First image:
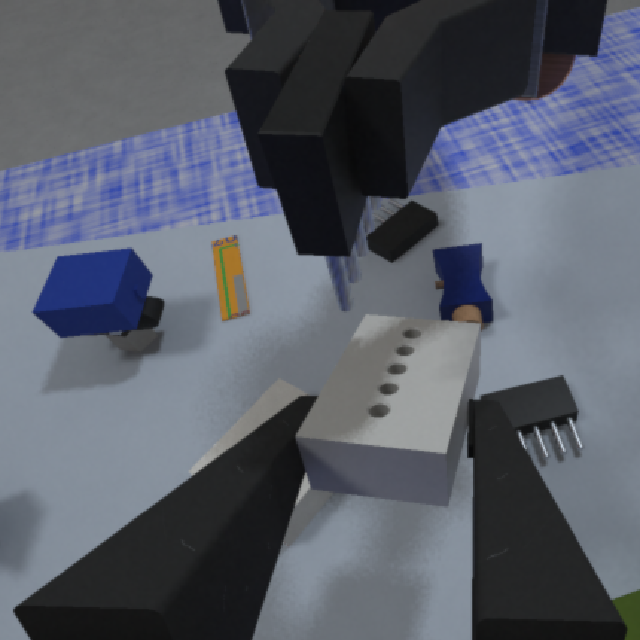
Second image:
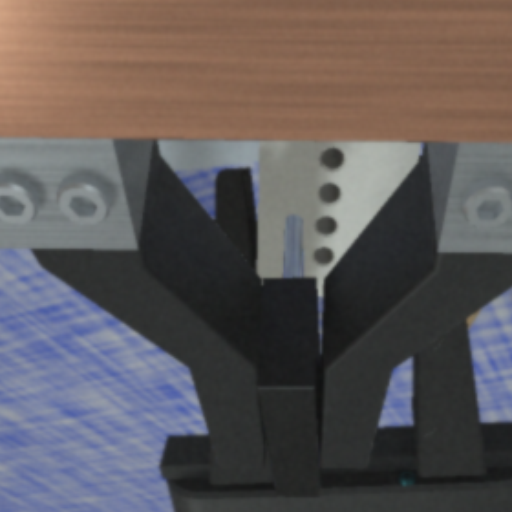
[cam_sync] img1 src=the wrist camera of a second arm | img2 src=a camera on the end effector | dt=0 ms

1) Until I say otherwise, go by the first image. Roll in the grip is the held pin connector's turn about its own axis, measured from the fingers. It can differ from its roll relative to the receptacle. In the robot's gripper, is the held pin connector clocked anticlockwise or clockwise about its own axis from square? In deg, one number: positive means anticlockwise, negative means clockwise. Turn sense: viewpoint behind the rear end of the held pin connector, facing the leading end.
3

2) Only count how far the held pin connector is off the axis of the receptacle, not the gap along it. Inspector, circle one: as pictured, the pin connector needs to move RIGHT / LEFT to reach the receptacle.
Right

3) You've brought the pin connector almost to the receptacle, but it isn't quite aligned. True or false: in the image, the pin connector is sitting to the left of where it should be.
True

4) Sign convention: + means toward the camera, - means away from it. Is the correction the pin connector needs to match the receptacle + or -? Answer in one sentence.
The correction is +.

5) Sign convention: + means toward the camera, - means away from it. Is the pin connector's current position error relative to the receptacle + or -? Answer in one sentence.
The error is -.

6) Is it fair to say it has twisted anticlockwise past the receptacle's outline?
Yes

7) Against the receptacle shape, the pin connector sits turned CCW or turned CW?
CCW

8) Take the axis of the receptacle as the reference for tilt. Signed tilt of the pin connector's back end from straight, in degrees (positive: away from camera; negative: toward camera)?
-14°

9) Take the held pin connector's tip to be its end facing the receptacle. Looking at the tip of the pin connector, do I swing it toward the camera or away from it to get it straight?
Toward

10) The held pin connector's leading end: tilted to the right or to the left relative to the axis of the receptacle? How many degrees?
Right, 3°

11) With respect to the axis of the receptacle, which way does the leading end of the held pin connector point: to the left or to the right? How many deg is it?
Right, 3°
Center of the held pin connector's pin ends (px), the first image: (361, 252)
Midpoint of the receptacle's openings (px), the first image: (397, 367)
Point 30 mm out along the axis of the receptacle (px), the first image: (384, 255)
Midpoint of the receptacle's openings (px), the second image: (329, 194)
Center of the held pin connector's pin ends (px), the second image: (298, 279)
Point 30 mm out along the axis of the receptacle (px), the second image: (324, 279)
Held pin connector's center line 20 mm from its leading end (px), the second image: (295, 366)
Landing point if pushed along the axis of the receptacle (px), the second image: (306, 193)
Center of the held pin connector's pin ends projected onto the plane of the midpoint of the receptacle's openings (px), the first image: (377, 366)
